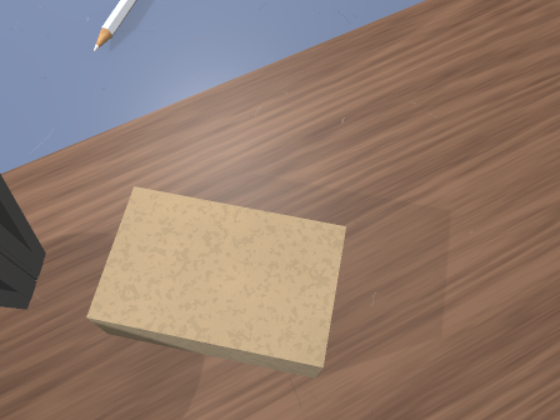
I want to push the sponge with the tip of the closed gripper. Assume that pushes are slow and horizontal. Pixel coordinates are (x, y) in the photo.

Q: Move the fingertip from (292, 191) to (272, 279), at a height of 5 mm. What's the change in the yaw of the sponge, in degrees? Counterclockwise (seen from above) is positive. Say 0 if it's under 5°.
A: -23
